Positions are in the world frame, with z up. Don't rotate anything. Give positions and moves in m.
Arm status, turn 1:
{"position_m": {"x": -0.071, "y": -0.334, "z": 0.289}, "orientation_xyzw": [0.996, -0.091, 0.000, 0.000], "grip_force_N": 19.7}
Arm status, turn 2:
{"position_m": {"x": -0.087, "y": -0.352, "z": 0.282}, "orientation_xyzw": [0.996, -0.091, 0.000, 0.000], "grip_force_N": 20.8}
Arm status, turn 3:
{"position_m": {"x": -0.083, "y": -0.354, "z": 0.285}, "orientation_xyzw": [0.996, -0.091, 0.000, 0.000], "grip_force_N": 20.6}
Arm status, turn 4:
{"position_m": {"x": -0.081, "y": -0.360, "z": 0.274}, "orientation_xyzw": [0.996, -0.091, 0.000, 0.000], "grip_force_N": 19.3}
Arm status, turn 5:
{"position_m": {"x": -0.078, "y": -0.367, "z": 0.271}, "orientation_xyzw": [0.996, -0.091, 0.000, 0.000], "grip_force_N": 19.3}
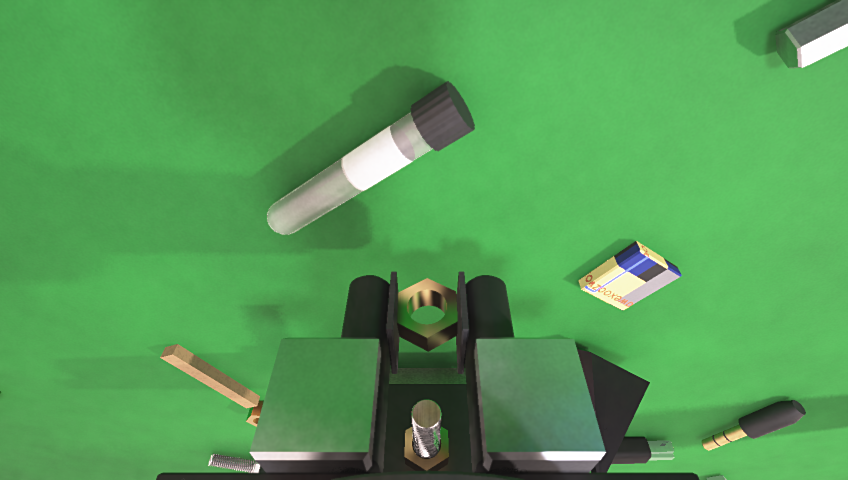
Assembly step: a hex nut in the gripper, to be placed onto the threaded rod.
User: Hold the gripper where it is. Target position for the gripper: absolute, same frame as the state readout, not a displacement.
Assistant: {"x": -0.078, "y": -0.367, "z": 0.271}
